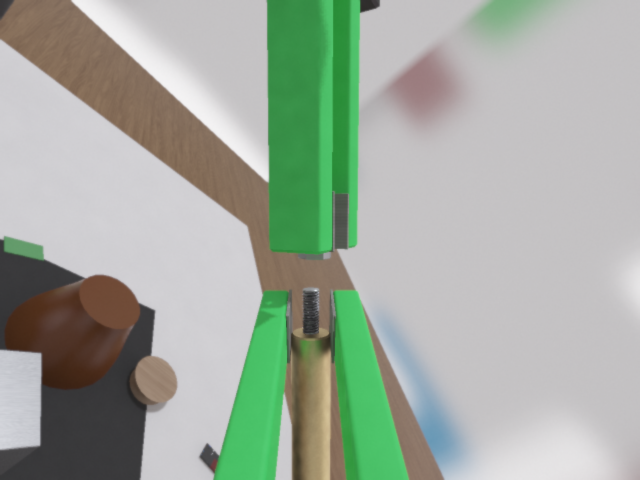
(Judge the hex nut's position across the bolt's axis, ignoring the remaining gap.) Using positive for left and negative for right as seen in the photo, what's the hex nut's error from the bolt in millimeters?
-1.2 mm
